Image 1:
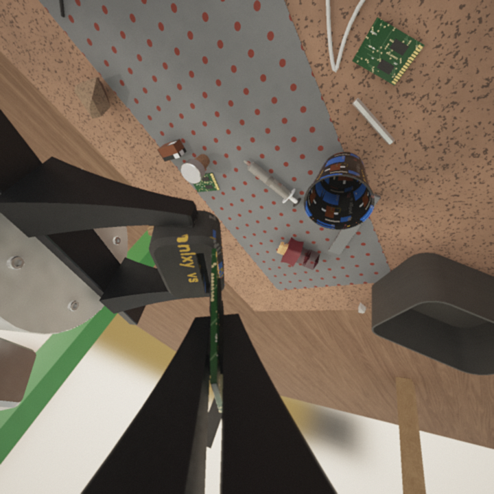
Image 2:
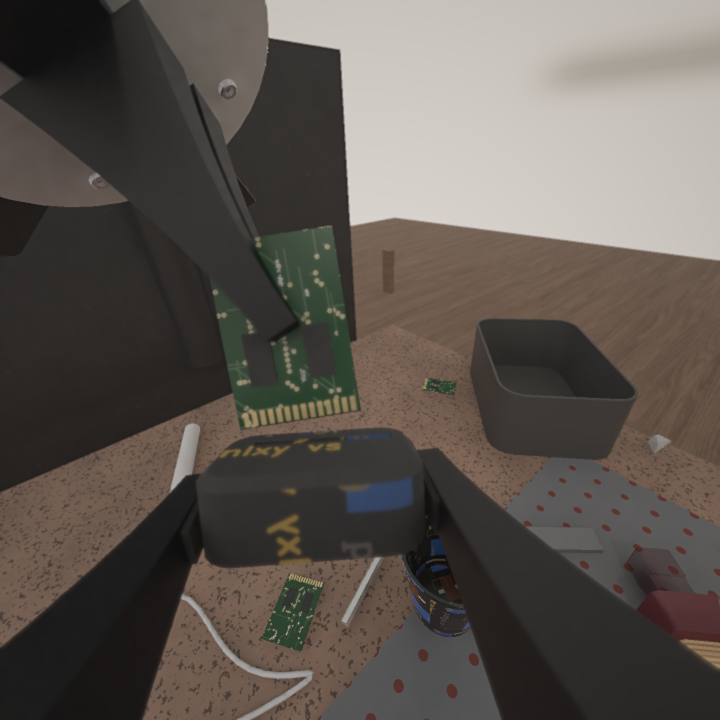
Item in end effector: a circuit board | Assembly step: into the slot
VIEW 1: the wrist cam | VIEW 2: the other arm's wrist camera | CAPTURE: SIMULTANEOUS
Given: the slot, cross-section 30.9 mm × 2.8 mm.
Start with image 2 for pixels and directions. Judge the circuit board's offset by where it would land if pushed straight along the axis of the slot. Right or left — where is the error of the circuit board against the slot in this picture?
Left
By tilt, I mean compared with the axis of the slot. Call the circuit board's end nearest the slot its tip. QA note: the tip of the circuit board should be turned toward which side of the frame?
Left
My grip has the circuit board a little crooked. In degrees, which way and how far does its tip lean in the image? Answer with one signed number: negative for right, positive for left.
-6°
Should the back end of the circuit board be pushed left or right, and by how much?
Right, 6°
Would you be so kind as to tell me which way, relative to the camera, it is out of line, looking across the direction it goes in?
Away from the camera
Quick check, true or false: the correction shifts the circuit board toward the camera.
True
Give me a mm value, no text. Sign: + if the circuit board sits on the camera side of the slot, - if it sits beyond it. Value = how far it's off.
-6
